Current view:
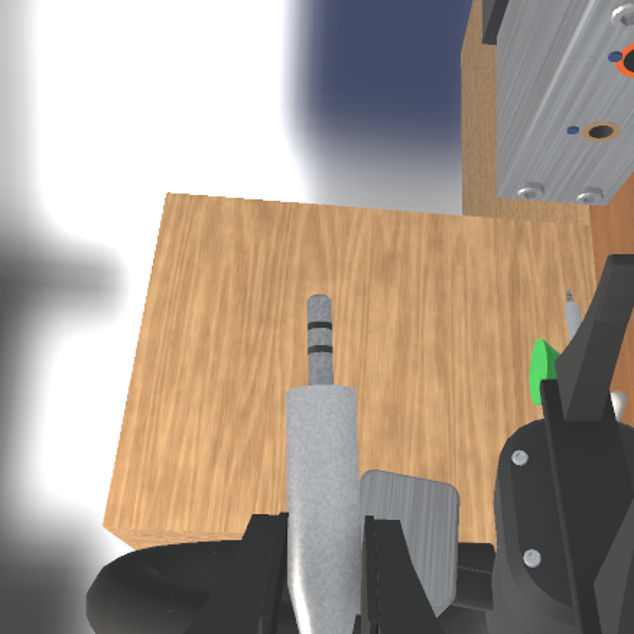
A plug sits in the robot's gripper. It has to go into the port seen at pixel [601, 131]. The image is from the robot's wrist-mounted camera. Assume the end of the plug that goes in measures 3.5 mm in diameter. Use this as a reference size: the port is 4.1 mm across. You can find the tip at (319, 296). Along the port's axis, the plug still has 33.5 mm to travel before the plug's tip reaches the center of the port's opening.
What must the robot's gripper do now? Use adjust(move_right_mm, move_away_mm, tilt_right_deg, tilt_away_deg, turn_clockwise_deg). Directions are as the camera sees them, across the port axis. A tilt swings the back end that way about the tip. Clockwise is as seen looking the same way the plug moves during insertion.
adjust(43.4, 10.5, -5, -2, 0)
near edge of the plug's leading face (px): (317, 294)
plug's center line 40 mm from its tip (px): (325, 587)
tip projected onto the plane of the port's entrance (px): (334, 98)
